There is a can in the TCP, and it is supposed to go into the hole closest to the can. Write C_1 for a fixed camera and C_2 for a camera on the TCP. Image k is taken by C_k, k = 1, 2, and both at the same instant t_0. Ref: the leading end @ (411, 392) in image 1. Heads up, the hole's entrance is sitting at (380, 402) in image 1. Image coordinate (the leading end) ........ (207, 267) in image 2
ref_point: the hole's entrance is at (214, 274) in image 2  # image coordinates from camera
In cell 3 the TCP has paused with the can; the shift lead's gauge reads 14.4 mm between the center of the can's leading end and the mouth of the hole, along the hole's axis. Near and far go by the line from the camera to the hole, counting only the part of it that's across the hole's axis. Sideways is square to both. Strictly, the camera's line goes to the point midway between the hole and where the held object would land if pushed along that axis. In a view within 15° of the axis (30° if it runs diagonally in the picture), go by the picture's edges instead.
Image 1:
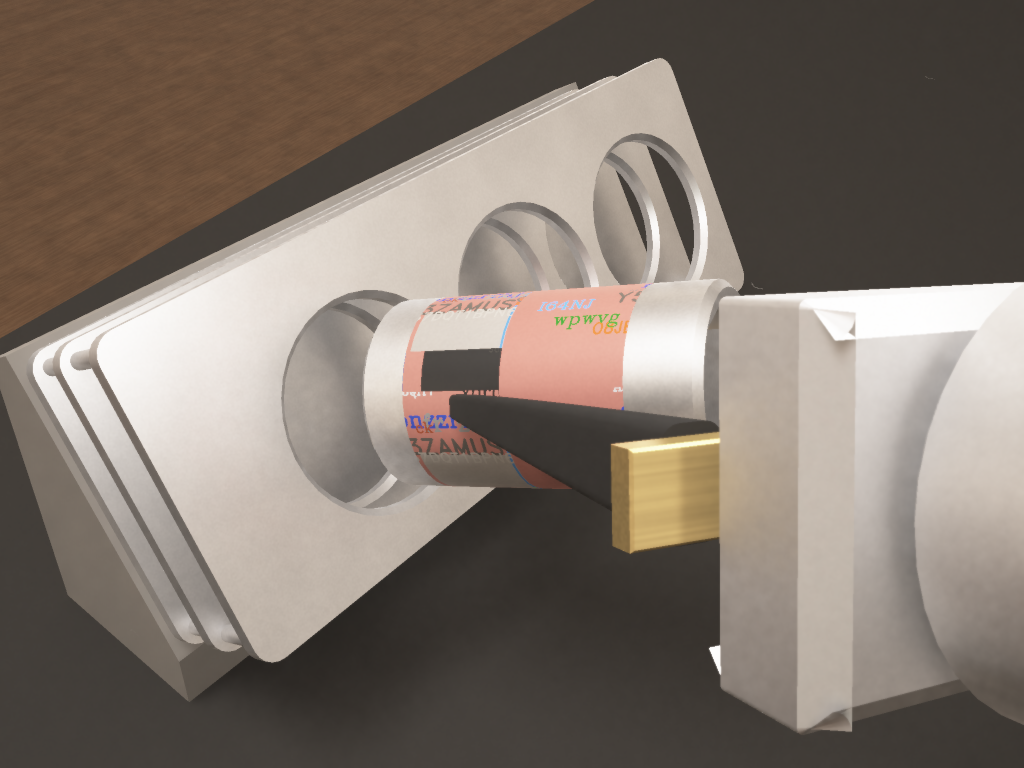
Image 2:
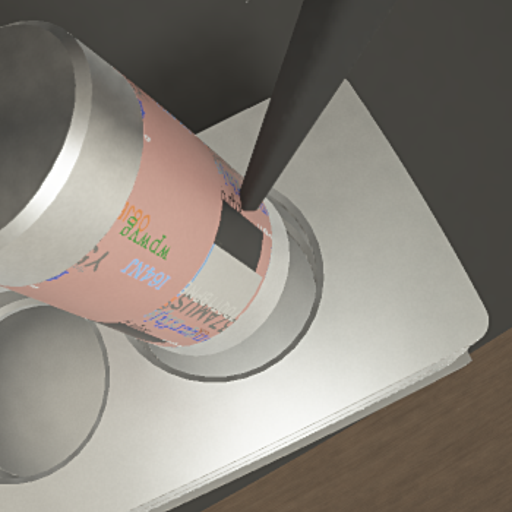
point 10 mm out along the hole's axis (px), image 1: (401, 400)
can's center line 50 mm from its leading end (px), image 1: (575, 388)
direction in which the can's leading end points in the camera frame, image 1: [-0.89, 0.02, 0.46]
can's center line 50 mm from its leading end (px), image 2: (103, 204)
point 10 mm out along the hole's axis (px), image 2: (209, 265)
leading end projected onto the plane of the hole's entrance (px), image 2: (213, 280)
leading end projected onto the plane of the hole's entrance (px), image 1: (381, 395)

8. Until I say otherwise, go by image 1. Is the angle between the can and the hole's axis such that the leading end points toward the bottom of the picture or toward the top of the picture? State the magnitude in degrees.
up, 4°

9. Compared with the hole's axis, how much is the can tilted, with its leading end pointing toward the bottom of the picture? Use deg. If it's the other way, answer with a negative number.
-4

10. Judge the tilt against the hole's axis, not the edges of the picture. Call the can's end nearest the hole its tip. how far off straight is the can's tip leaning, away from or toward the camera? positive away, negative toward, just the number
-20°

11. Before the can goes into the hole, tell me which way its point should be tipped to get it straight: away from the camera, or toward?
Away

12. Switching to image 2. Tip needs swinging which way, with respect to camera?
Away from the camera.

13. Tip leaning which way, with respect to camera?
Toward the camera.
